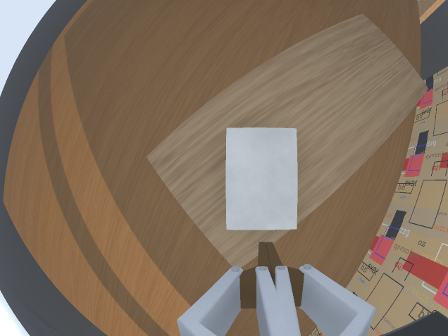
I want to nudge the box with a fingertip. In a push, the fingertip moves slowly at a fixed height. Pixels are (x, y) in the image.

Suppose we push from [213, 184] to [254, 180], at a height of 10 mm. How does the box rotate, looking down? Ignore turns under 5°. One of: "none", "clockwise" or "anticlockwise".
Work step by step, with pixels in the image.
In the image, it goes mostly right.
The center of mass is at [261, 178].
The push's line passes through the center of mass.
Pushing right, through the center of mass, slides it with almost no turn.
Answer: none
